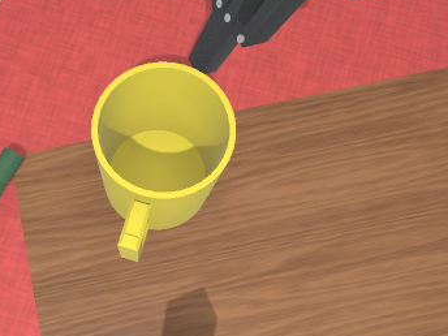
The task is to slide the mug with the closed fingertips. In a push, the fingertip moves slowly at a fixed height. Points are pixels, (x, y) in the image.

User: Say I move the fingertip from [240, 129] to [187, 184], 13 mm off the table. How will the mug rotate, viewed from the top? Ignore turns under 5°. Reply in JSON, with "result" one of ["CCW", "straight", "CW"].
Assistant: {"result": "CW"}
